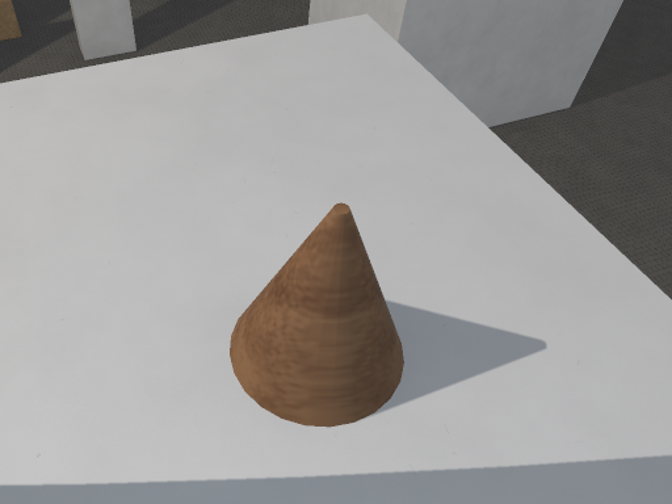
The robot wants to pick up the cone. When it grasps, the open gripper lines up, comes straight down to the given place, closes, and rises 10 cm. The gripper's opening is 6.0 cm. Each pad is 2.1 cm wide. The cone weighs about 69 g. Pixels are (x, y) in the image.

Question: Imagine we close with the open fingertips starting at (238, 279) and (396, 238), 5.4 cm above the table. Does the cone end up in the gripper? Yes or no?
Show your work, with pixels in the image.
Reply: Way in: clear.
The fingers overlap it by 2.4 cm from their tips.
Width at the pads: 2.4 cm
Once gripped, the pads press on it about 25° from head-on.
Weight: about 69 g
Center of mass: (321, 318), 0.1 cm horizontally from the middle of where it's gripped
The pads can hold that.
Answer: Yes
